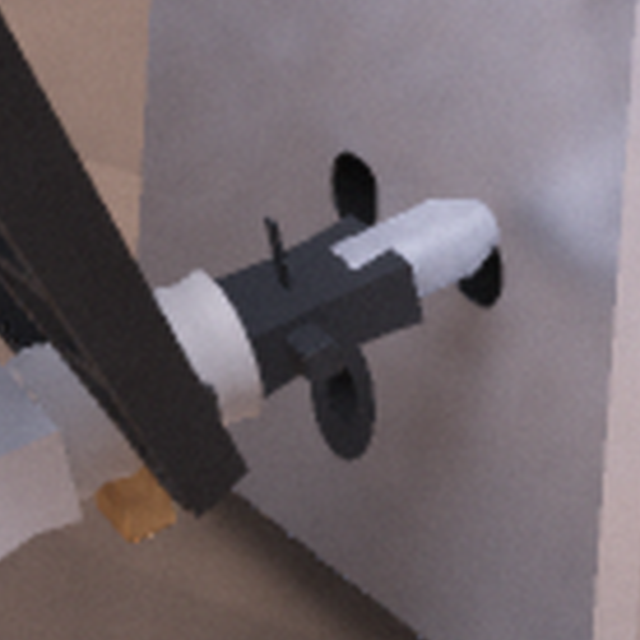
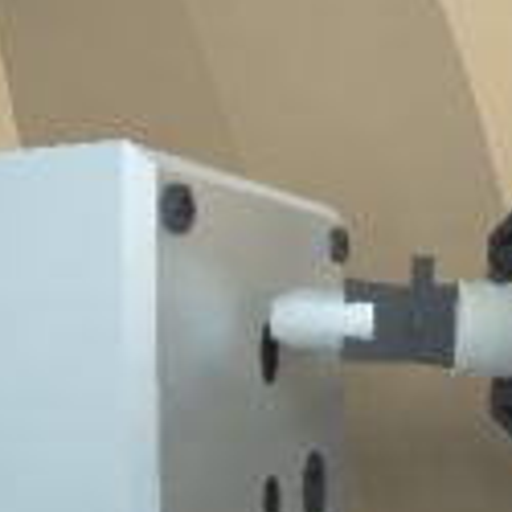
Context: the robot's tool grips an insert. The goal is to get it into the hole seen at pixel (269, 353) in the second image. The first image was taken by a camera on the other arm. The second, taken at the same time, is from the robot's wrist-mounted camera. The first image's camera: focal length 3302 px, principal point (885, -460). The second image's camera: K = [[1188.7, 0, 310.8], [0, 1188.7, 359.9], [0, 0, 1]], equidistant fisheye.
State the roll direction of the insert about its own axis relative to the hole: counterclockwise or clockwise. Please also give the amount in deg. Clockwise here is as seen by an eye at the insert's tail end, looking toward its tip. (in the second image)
3 deg clockwise

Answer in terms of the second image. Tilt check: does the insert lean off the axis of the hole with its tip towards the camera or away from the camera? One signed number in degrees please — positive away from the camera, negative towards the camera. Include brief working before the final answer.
If it were straight, the insert would be seen about 70° from end-on
It's seen about 88° from end-on
Its tail end leans 88 - 70 = 18° away from the camera, so its tip points towards the camera
=> -18

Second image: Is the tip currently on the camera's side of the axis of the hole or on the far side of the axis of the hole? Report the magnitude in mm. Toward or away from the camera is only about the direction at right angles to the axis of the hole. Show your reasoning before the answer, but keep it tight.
The second image: tip at (271, 317), hole at (269, 353)
The first image: tip at (484, 221), hole at (475, 264)
Let g be the gap along the axis, d the offset away from the second image's camera, and s the offset downward in the second image
s ≈ -3.8 mm
In the second image it looks 0.3 mm out along the axis: 0.94 g + 0.34 d + 0.01 s = 0.3
In the first image it looks -2.7 mm across the axis (down is positive): 0.92 d - 0.39 s = -2.7
Solving: g = 2.0 mm, d = -4.5 mm
=> 4.5 mm to the camera's side
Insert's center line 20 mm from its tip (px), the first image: (210, 350)
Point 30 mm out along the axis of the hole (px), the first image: (60, 337)
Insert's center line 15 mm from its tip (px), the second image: (416, 324)
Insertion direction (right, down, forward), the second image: [-0.95, 0.01, 0.31]
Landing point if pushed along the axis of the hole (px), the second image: (254, 317)
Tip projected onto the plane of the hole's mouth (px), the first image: (509, 216)
